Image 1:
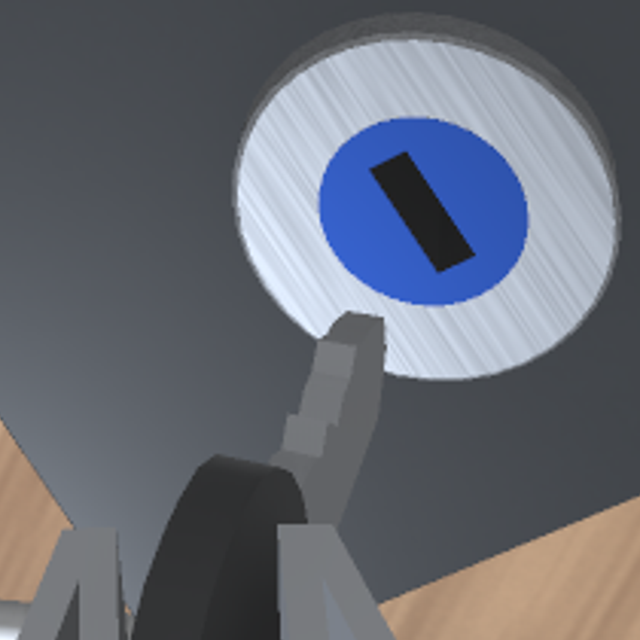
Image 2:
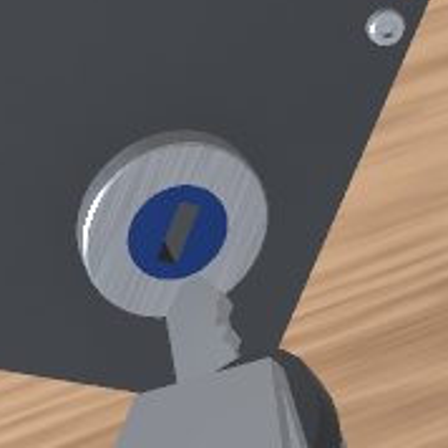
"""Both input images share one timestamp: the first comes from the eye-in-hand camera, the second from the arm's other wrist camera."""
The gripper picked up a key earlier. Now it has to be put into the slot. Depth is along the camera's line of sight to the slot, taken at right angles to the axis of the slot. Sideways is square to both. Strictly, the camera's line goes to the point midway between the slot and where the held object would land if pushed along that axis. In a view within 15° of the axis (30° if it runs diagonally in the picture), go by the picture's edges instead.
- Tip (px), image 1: (366, 330)
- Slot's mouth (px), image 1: (422, 212)
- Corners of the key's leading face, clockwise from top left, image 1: (347, 310), (384, 317), (386, 349), (350, 343)
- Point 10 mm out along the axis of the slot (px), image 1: (416, 289)
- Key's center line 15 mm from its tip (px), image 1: (302, 494)
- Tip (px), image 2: (195, 286)
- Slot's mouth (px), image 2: (178, 232)
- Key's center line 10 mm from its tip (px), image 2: (206, 336)
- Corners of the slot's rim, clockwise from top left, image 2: (180, 201), (200, 206), (176, 263), (156, 259)
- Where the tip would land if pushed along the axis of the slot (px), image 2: (160, 223)
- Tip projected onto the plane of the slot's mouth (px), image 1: (378, 220)
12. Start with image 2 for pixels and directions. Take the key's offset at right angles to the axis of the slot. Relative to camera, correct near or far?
Far
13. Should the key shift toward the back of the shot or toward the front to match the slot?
Toward the back
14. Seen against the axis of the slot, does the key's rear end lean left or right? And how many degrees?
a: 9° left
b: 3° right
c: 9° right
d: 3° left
a
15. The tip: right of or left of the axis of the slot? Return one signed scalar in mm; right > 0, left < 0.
-1.4
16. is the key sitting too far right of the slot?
no
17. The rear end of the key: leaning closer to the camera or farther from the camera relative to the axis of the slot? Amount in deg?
9° closer
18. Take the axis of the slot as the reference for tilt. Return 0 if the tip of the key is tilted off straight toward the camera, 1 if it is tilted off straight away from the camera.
1
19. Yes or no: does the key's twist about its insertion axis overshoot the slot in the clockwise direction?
Yes
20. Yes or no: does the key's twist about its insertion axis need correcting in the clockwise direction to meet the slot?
No
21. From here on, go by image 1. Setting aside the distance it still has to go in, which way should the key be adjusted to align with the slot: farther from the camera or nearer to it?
Nearer
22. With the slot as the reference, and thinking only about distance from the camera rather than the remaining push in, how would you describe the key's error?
Further from the camera than the target
